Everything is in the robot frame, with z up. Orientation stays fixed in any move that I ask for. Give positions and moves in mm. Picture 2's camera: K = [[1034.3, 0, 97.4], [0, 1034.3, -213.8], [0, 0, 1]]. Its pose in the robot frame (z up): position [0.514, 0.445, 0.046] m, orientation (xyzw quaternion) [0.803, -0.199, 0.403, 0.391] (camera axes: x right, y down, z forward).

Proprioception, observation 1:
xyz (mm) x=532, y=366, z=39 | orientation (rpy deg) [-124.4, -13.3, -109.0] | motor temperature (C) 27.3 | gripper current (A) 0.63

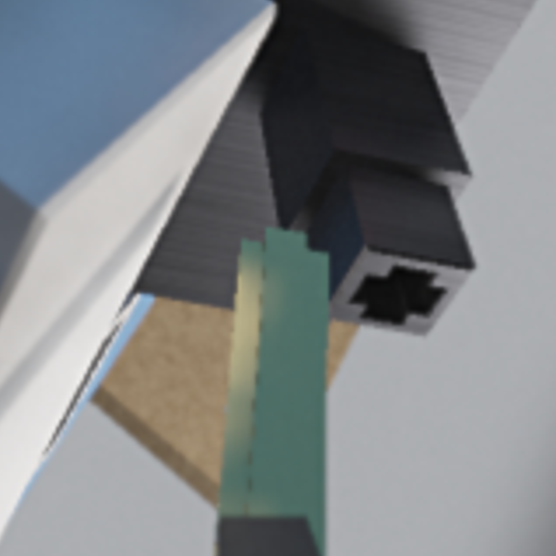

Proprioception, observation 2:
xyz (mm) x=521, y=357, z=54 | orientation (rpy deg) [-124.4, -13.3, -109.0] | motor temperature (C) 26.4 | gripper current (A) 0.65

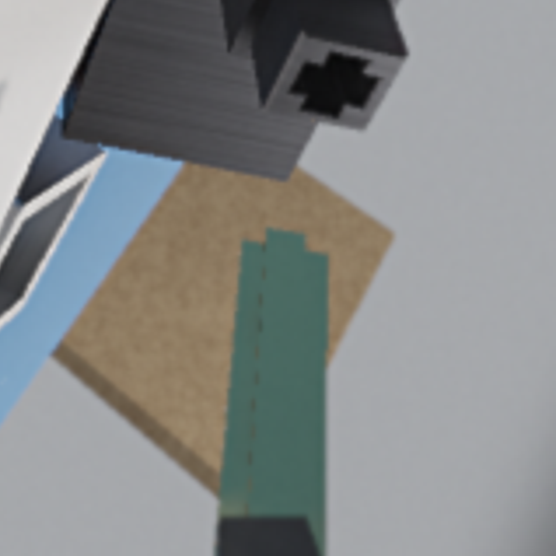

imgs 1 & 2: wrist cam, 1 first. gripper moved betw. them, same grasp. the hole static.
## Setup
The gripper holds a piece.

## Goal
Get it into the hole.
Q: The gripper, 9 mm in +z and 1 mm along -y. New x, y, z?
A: x=521, y=356, z=63
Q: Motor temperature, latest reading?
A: 26.4 C
